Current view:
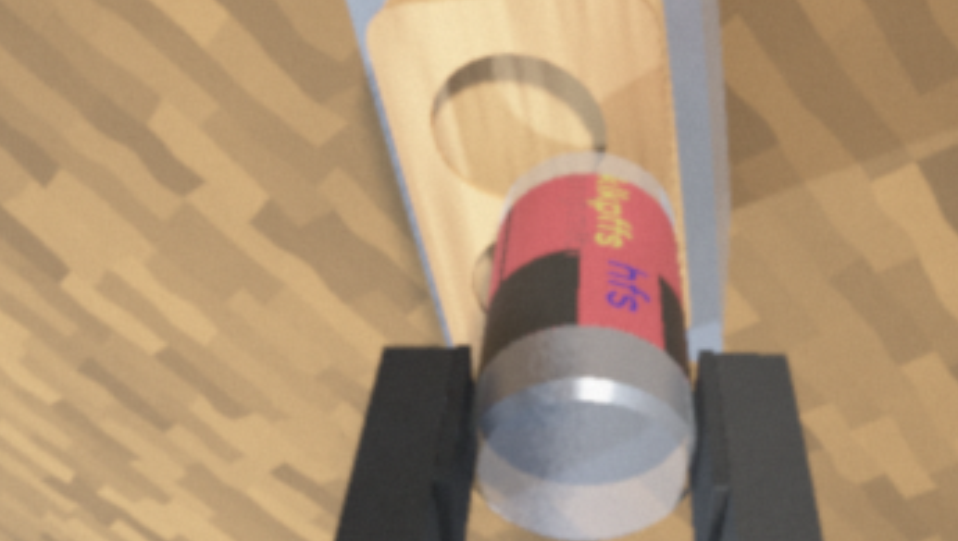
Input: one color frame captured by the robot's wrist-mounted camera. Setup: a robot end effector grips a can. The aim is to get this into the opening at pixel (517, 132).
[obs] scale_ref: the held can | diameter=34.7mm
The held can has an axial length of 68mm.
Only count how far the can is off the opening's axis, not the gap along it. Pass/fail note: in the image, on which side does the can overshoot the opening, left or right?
Right

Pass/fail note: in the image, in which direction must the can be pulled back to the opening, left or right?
Left

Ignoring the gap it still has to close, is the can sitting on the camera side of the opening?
No

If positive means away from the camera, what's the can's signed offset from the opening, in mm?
+10 mm

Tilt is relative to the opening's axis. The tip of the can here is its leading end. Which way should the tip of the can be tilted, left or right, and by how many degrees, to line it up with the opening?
Right, 6 degrees

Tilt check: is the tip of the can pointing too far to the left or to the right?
left

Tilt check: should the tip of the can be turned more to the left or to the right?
right

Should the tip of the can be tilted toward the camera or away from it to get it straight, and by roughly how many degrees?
Toward the camera, 7°

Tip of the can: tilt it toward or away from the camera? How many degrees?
Toward, 7°

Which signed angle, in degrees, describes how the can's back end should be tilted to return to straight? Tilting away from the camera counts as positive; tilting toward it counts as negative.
+7°
